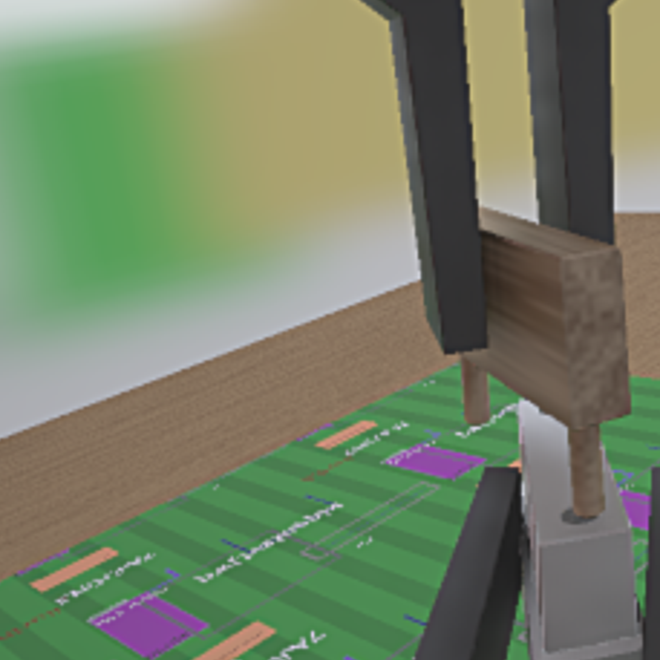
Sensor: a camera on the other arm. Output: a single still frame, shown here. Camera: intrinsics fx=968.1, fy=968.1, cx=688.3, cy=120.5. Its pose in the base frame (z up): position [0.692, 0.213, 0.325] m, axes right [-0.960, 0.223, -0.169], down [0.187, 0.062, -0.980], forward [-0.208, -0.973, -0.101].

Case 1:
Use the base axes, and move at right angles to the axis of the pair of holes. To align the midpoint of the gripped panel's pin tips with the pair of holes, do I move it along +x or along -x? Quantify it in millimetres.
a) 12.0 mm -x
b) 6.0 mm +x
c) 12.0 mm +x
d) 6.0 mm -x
d

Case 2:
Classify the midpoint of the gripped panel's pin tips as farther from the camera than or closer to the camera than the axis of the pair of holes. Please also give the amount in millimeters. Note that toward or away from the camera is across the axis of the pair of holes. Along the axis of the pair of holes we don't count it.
5.1 mm closer

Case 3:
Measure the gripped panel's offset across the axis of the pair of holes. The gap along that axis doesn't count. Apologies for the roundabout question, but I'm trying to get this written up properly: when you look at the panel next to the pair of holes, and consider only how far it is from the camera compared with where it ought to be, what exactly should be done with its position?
Move it farther from the camera

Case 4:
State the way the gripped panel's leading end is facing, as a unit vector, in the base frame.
[0.12, 0.00, -0.99]

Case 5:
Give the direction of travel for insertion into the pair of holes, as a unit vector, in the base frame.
[0.12, 0.00, -0.99]

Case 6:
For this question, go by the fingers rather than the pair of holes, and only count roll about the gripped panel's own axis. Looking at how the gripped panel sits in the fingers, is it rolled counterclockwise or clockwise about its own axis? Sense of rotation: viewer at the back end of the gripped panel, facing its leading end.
counterclockwise

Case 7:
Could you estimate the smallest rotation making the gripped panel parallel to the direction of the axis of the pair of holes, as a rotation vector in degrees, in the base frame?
[0, 0, 0]

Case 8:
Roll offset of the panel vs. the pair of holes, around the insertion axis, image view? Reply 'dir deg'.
ccw 20.4

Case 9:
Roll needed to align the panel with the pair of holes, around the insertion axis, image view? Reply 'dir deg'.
cw 20.4

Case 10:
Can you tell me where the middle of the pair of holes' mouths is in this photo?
(565, 454)

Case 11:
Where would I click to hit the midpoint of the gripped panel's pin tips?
(527, 462)

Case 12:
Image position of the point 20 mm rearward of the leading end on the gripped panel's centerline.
(518, 331)

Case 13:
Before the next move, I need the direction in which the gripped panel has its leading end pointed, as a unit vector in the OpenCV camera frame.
[0.06, 1.00, 0.08]

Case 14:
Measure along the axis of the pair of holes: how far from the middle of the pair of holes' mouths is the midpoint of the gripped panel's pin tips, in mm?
1.6 mm

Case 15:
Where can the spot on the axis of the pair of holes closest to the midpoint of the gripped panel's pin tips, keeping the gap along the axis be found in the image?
(564, 444)

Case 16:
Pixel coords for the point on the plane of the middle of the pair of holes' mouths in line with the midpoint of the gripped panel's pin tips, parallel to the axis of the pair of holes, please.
(528, 473)
